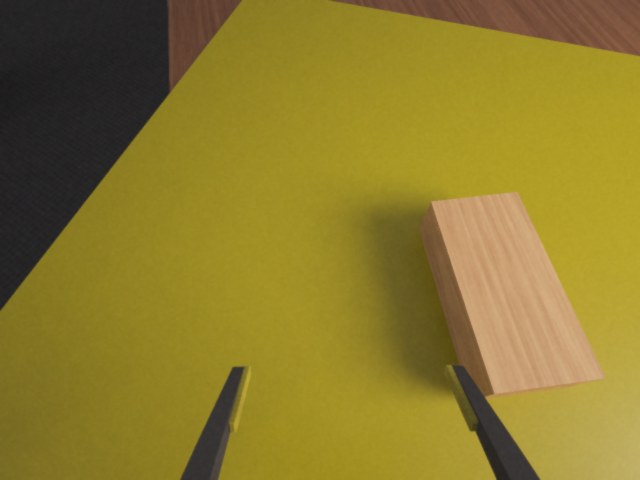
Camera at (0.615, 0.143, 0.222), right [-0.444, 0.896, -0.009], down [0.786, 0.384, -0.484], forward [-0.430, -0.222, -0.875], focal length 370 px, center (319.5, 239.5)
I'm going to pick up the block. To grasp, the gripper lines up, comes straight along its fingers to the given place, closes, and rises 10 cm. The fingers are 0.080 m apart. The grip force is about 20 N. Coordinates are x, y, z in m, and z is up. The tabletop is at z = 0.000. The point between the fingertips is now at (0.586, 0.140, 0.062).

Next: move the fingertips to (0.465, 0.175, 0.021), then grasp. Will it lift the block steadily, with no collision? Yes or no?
Yes

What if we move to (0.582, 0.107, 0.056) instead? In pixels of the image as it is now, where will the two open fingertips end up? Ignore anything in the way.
(195, 330) and (372, 329)

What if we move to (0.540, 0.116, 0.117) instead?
(236, 190) and (463, 188)

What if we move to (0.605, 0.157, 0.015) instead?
(277, 440) and (439, 440)

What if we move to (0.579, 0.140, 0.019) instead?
(272, 373) and (426, 373)
